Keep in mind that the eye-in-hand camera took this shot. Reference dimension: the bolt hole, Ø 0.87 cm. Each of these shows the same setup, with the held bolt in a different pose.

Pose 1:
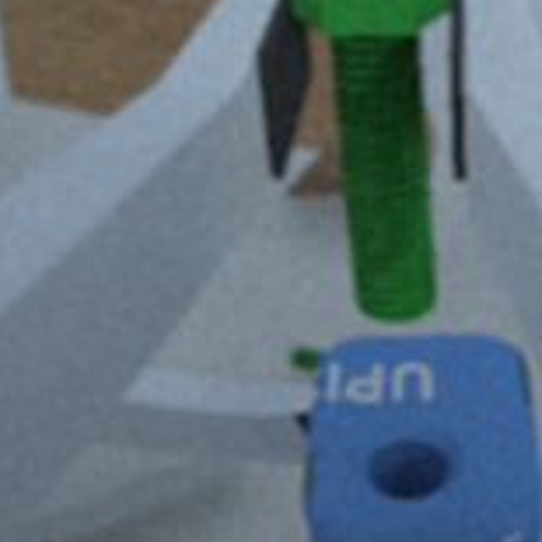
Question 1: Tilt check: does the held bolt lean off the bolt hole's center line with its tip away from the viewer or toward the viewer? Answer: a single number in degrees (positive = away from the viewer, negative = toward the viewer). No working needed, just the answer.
-5
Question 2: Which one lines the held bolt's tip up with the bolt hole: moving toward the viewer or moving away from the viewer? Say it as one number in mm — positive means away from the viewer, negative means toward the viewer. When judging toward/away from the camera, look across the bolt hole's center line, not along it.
-3.8
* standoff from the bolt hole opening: 20.6 mm

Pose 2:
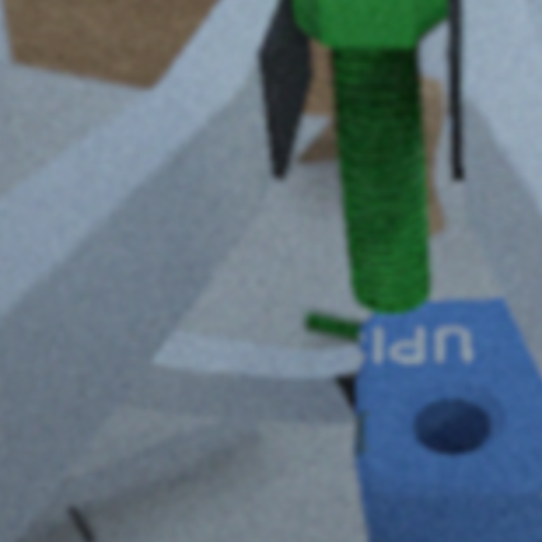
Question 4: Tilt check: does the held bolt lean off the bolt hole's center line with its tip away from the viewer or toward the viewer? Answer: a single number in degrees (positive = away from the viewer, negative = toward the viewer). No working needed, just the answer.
-3
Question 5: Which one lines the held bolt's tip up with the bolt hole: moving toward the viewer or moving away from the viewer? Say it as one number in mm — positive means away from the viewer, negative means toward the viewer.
+0.8
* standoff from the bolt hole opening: 22.1 mm

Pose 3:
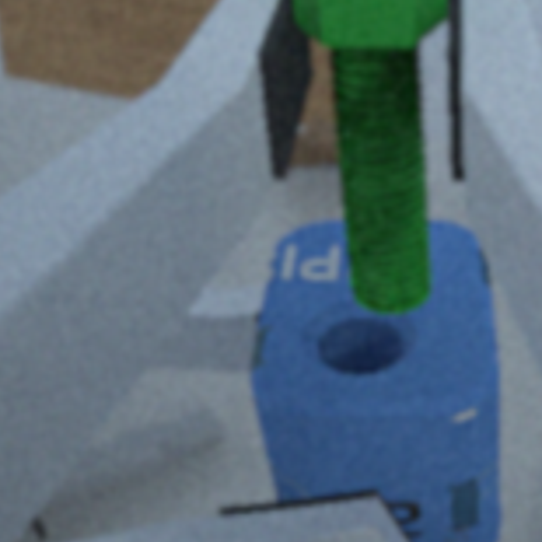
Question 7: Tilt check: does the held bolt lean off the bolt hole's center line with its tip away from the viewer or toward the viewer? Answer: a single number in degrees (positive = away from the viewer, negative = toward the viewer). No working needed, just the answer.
0
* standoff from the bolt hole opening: 6.3 mm

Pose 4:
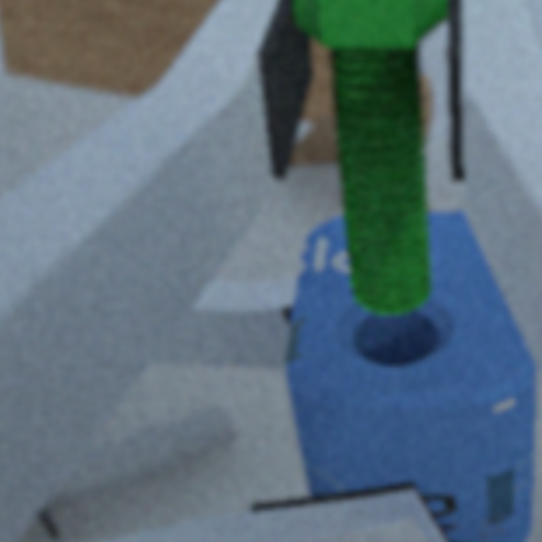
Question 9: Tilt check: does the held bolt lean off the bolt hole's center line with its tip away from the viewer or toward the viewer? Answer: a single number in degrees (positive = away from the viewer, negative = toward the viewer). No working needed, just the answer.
0
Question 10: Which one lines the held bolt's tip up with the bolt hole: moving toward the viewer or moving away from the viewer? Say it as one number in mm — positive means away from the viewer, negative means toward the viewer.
0.0
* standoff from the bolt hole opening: 5.1 mm

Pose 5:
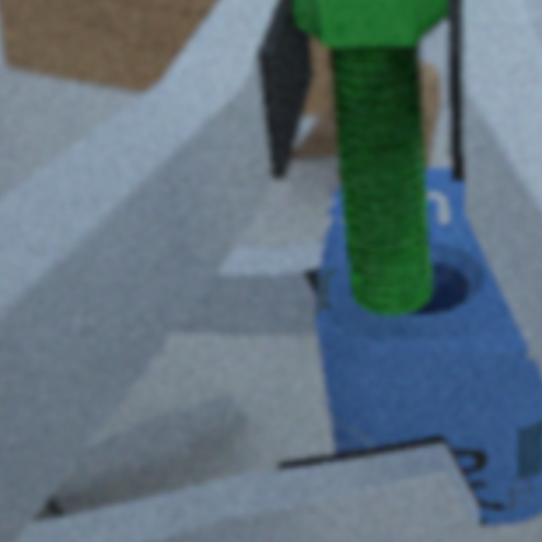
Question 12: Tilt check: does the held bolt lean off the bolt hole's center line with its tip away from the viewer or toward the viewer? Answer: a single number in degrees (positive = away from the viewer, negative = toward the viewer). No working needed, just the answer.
0
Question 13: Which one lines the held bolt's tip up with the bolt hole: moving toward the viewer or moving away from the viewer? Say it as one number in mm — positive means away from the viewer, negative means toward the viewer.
+2.5
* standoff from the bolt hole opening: 0.3 mm

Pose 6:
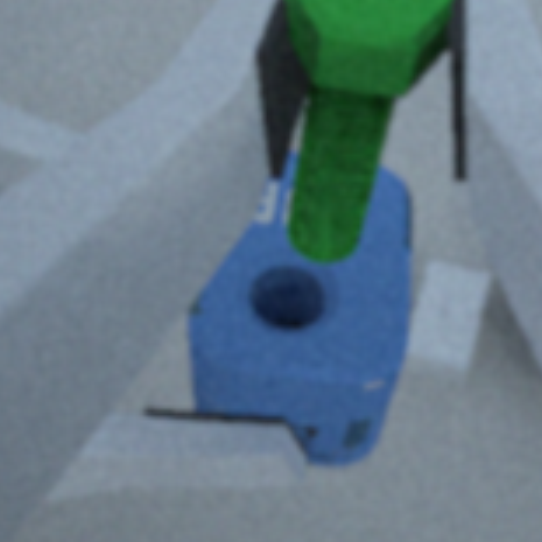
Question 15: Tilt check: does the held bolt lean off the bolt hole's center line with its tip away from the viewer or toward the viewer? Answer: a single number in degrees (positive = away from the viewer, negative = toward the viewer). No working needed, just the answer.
-1
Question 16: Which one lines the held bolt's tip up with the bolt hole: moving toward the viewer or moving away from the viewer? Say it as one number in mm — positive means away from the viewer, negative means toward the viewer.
-1.7
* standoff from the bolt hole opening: 10.6 mm
